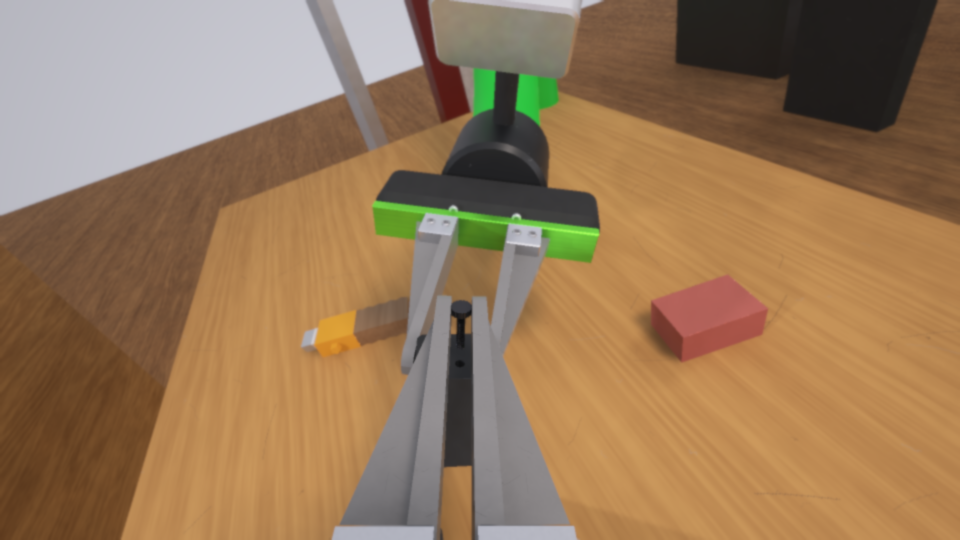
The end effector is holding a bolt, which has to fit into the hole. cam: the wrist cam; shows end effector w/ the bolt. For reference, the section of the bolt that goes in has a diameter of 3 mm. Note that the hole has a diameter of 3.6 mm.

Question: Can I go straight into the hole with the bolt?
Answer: Yes. It's lined up and straight, so push it straight in.
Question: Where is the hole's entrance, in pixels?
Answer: (459, 363)
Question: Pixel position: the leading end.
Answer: (460, 346)
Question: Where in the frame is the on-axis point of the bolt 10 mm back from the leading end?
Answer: (460, 324)
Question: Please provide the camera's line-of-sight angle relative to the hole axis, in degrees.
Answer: 45
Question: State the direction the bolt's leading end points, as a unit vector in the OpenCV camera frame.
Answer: [-0.05, 0.85, 0.53]
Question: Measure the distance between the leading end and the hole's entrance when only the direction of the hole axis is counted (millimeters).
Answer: 7.9
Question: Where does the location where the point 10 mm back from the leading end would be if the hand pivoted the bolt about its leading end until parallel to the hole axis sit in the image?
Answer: (460, 324)
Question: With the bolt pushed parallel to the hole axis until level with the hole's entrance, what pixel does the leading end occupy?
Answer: (459, 363)
